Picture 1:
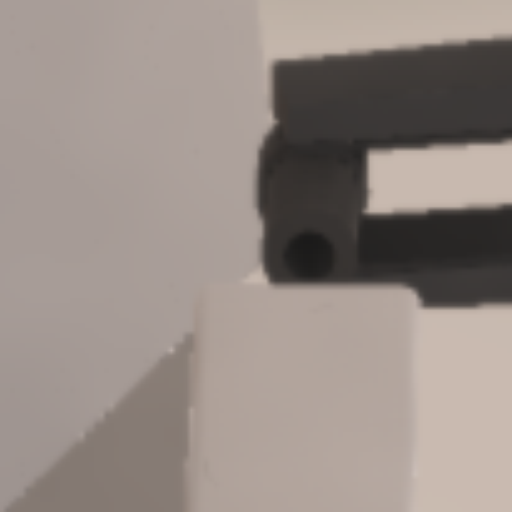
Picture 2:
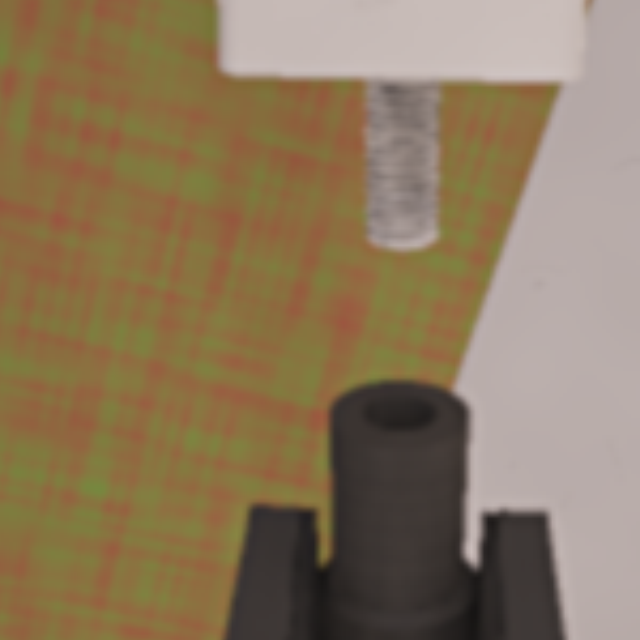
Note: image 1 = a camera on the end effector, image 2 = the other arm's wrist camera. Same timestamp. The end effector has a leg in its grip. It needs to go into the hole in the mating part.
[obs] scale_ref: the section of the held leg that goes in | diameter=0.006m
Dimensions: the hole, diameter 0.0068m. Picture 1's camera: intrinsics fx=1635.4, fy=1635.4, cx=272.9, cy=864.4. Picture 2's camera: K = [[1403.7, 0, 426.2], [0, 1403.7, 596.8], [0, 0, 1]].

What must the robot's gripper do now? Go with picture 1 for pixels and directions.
It's lined up and straight, so guide it straight in.
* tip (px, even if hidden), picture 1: (307, 318)
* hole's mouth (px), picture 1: (309, 256)
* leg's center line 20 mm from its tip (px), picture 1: (305, 403)
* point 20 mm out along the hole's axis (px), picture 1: (307, 332)
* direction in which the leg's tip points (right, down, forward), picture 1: [0.03, -0.72, 0.69]
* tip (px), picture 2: (401, 236)
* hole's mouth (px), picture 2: (399, 412)
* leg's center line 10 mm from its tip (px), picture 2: (402, 113)
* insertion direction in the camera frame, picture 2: [-0.02, 0.81, 0.59]
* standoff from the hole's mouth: 16.5 mm
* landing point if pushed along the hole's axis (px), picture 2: (399, 412)
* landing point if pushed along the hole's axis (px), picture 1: (309, 256)
